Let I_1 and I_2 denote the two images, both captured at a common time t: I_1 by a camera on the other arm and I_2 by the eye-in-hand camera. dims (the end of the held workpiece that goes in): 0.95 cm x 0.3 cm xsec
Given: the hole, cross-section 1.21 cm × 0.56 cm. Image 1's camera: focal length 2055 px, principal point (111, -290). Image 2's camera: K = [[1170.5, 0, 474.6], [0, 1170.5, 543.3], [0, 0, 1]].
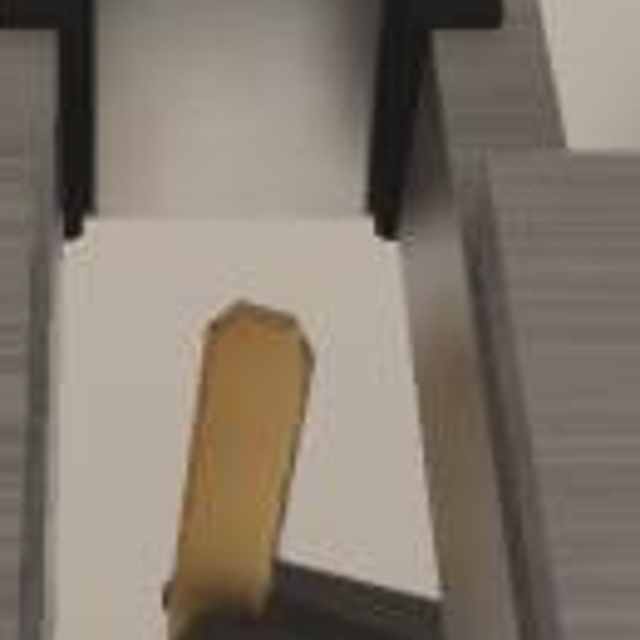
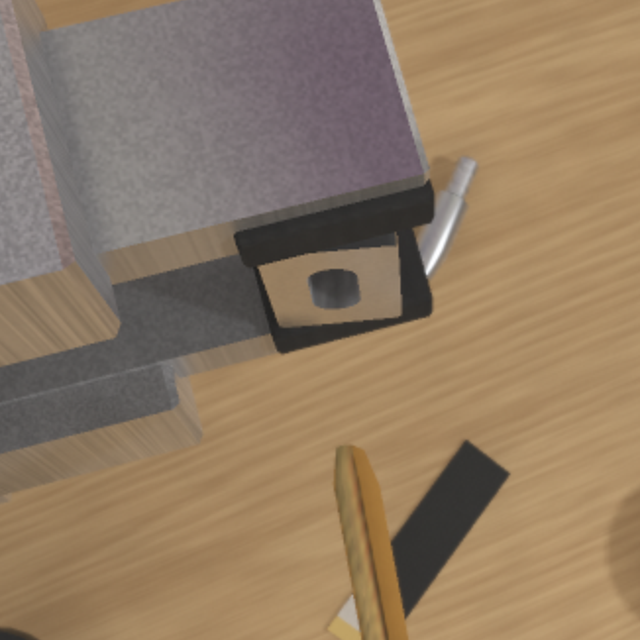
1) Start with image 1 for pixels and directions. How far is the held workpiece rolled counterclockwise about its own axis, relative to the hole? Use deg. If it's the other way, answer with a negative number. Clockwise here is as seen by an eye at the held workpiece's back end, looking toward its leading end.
16.2
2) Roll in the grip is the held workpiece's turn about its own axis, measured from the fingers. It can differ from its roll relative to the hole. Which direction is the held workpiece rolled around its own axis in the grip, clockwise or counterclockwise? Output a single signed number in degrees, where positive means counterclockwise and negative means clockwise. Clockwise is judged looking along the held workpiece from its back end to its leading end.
15.6
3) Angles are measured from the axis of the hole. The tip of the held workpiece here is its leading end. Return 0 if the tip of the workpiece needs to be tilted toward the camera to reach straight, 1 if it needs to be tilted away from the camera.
1
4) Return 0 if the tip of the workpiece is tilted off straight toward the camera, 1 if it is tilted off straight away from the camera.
0
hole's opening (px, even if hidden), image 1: (224, 146)
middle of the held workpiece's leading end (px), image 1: (264, 316)
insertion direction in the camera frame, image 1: [0.00, -0.83, -0.55]
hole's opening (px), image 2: (334, 290)
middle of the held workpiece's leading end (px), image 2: (350, 449)
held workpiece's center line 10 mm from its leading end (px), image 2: (367, 539)
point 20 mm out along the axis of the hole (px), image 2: (352, 460)
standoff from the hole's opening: 19.7 mm
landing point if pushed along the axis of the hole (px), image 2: (332, 276)
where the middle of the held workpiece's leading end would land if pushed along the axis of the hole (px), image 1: (275, 146)
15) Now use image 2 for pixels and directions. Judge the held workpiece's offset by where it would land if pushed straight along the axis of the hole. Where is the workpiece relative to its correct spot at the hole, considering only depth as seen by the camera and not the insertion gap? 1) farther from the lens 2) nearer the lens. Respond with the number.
2
